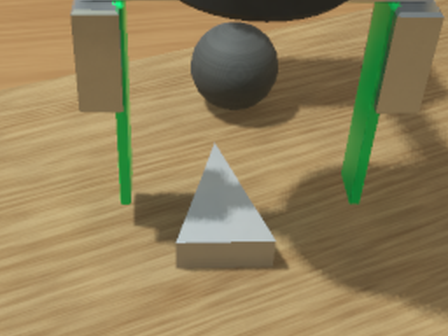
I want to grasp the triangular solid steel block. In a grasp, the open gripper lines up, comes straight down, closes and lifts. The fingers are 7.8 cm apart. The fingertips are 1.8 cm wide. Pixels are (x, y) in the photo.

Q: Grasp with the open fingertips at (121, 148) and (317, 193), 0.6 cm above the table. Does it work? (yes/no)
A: yes
